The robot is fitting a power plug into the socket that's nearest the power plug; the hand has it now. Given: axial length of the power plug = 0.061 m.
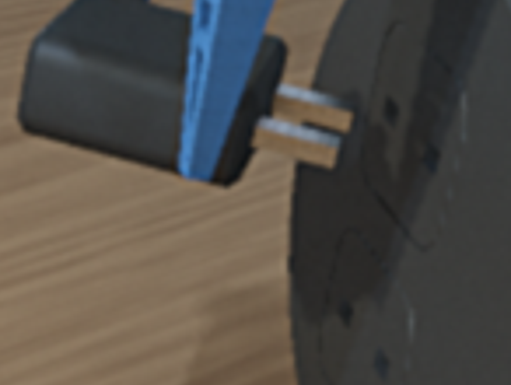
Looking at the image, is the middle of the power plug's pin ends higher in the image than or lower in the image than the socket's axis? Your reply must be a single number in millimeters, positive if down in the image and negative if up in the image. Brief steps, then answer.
Tip at [347, 135], socket at [410, 134]
Gap along the axis ≈ 12.9 mm
Pushed straight in, it lands at [409, 138]
Its miss has a component of 4.0 px down in the image
Scale that way ≈ 5.16 px/mm
Offset = 4.0 / 5.16 = 0.8 mm
Answer: 0.8
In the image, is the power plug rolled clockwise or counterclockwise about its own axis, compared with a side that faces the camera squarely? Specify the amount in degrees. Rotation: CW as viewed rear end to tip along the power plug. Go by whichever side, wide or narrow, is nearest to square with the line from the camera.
19° clockwise
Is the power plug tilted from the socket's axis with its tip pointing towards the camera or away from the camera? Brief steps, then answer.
If it were straight, the power plug would be seen about 68° from end-on
It's seen about 93° from end-on
Its rear end leans 93 - 68 = 25° away from the camera, so its tip points towards the camera
Answer: Towards
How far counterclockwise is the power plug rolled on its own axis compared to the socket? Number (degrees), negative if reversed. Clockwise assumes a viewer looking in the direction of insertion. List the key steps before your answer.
Across its tip, its midline runs from [345, 145] to [350, 125]
Matched to the socket, that would run from [345, 144] to [350, 126]
So it's rolled about 2° counterclockwise
Answer: 2
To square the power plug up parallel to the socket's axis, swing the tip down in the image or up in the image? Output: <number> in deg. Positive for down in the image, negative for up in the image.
-12
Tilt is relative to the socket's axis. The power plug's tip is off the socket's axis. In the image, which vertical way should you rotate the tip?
Up
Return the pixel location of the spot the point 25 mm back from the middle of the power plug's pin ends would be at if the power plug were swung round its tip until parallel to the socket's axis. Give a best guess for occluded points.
[224, 130]
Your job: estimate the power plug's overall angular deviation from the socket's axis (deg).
28
